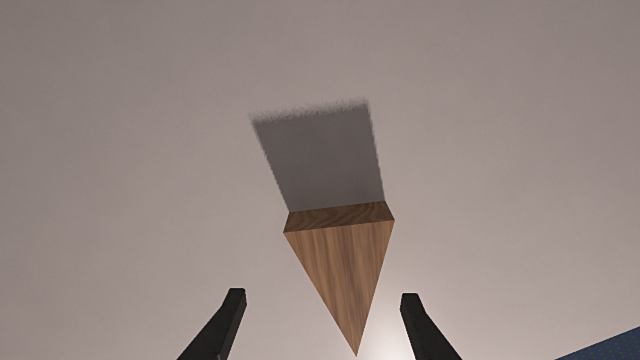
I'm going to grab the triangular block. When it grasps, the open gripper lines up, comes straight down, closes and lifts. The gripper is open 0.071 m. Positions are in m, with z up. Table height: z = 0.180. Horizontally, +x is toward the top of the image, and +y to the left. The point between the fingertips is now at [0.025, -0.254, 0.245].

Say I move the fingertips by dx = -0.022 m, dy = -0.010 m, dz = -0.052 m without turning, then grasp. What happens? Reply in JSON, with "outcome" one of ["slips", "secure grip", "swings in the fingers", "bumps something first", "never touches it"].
{"outcome": "secure grip"}
